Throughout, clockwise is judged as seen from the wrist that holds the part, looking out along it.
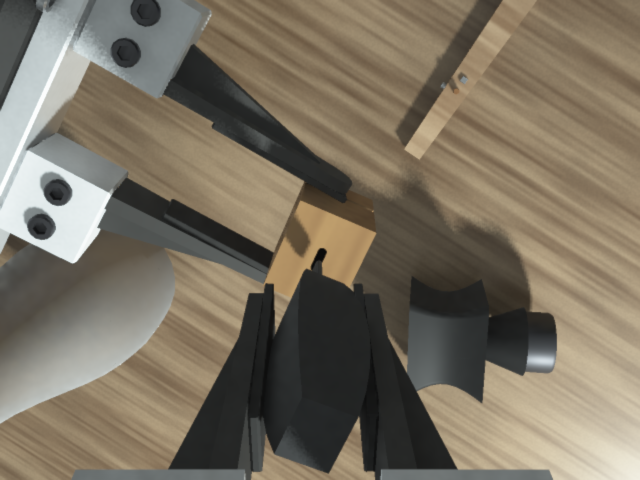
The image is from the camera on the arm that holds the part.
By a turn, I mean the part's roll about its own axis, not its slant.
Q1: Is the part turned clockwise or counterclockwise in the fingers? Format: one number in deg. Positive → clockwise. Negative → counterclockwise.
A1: +23

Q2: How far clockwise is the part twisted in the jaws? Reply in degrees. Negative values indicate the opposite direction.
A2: +23
